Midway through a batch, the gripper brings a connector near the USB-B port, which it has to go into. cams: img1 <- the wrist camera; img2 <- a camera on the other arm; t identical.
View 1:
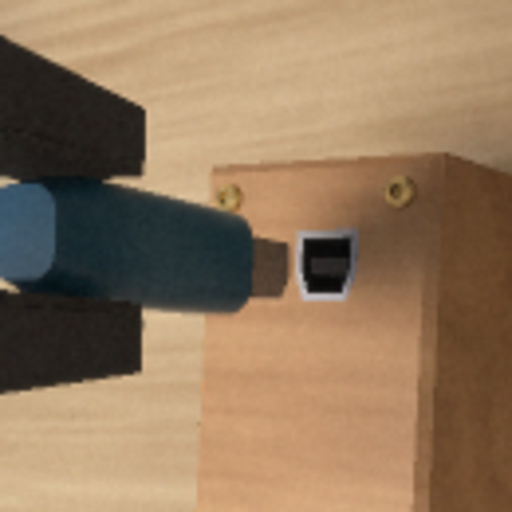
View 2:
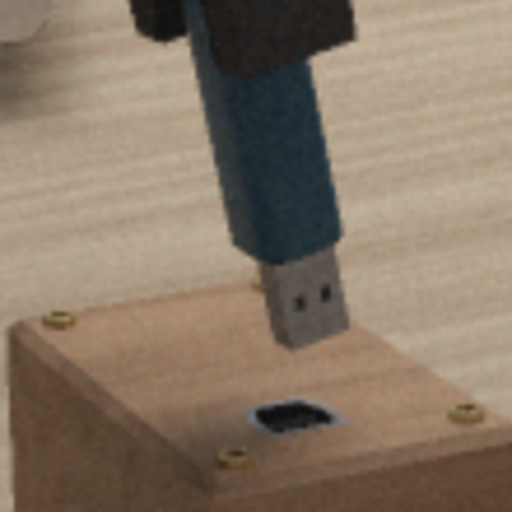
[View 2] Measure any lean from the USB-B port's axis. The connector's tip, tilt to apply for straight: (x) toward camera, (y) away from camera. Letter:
x
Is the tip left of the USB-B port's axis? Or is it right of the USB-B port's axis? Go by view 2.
Right
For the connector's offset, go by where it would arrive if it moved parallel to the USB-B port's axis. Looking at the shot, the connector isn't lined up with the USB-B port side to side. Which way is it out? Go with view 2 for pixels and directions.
Right
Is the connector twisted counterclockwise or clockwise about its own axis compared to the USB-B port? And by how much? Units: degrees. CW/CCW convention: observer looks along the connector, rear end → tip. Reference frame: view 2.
Counterclockwise, 1.7°
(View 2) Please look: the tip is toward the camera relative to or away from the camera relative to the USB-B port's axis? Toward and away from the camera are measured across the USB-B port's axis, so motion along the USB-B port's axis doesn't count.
Away
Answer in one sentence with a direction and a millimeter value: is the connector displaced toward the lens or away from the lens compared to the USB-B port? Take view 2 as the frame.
It is displaced 3 mm away from the lens.
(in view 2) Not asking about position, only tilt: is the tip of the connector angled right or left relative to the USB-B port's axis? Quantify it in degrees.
Right, 10.0°
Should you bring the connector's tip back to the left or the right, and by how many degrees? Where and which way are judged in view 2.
The left, 10.0°
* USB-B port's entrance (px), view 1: [325, 265]
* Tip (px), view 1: [264, 271]
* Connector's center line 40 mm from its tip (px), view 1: [69, 240]
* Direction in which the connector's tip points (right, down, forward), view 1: [0.33, 0.00, 0.95]
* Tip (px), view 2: [306, 333]
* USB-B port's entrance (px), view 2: [291, 416]
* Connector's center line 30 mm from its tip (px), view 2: [259, 100]
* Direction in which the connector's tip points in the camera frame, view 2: [0.23, 0.91, 0.34]
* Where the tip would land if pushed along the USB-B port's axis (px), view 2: [307, 407]
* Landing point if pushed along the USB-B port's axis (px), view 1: [308, 278]
